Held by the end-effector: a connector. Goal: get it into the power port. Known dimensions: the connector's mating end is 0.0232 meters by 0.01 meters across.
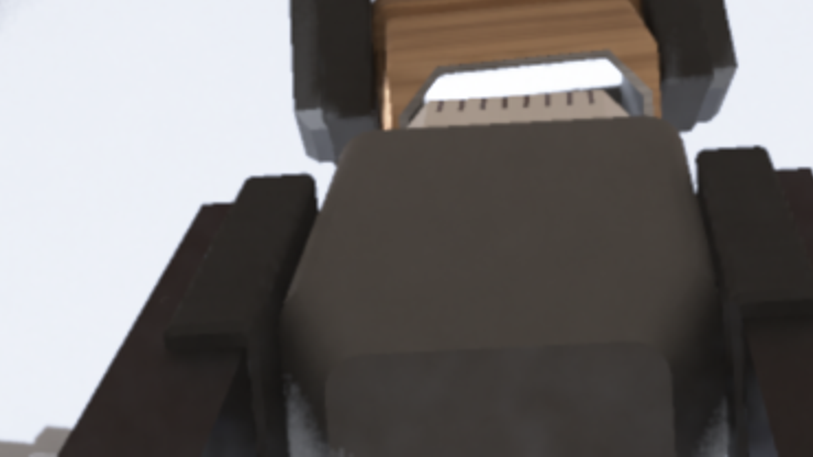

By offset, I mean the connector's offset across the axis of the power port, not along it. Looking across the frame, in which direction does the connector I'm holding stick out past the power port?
To the left.
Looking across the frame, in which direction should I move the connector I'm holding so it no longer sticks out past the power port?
To the right.
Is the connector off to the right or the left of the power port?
It's off to the left.
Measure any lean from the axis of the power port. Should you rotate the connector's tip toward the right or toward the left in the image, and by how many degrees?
Toward the left, 7°
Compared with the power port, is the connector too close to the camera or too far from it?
Too close
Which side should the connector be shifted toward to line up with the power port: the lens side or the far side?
the far side
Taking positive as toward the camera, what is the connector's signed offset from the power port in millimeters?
+1.4 mm
